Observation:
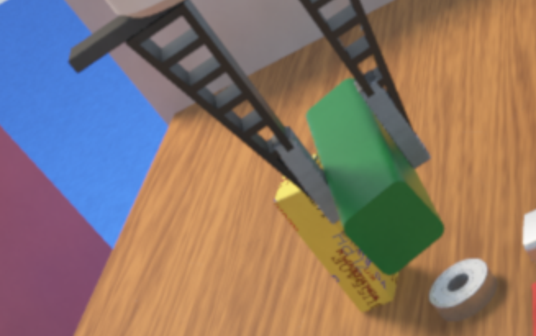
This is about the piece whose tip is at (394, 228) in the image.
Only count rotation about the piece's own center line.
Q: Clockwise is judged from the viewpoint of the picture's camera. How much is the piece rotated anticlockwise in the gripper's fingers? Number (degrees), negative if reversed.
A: 6
